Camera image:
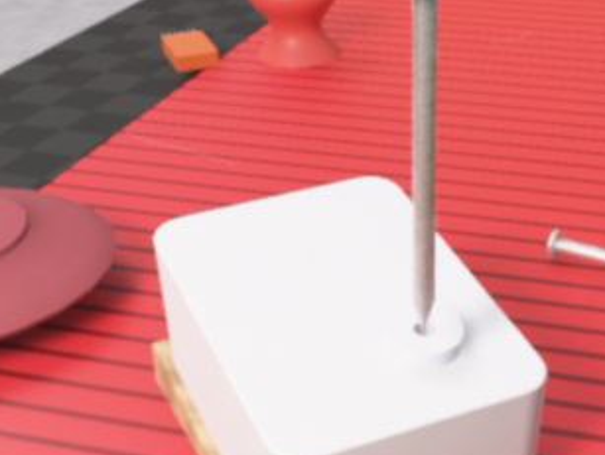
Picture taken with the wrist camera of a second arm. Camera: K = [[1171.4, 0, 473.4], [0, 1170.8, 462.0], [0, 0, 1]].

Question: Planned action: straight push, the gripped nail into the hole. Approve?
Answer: No. Swing the gripped nail's tail end 5.3° towards the camera, pivoting on its tip. Shift the gripped nail 10.1 mm away from the camera. Then slide it straight in.
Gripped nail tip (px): [423, 328]
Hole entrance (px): [424, 328]
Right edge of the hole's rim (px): [436, 329]
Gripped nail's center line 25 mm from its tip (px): [424, 200]
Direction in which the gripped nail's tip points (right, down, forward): [-0.03, 0.76, 0.65]
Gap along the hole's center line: 8.3 mm
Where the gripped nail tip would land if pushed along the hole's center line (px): [422, 363]
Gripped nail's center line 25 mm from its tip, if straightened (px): [428, 208]
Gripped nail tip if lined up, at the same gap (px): [425, 293]
